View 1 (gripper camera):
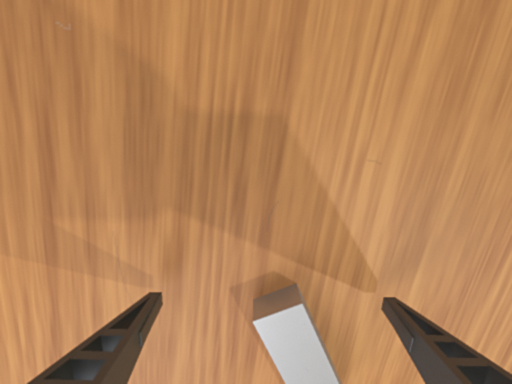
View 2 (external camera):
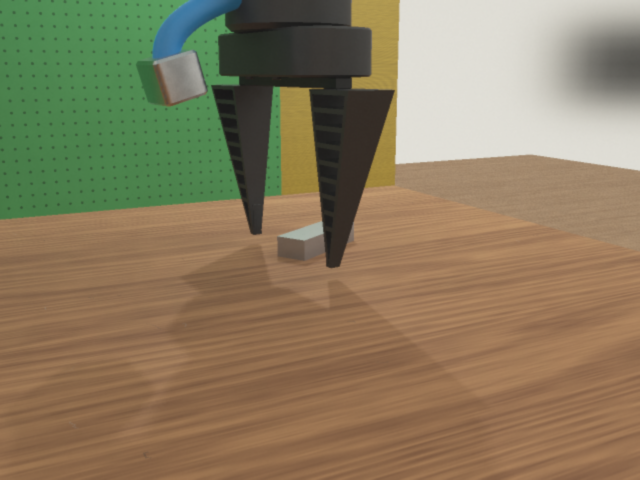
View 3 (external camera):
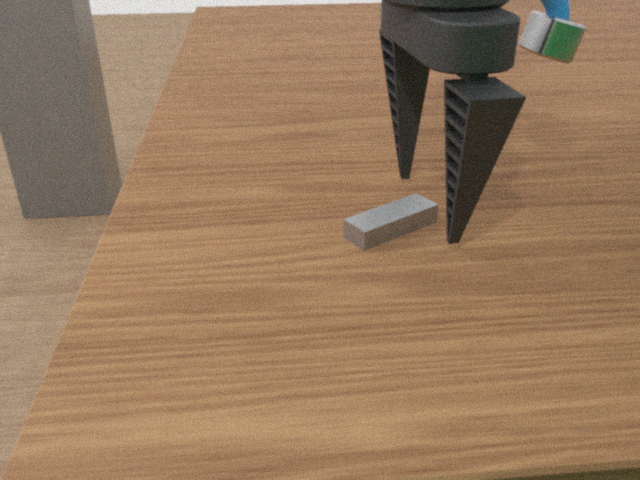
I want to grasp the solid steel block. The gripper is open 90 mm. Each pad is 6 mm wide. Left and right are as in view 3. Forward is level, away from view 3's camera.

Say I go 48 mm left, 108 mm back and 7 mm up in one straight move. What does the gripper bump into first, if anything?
The solid steel block
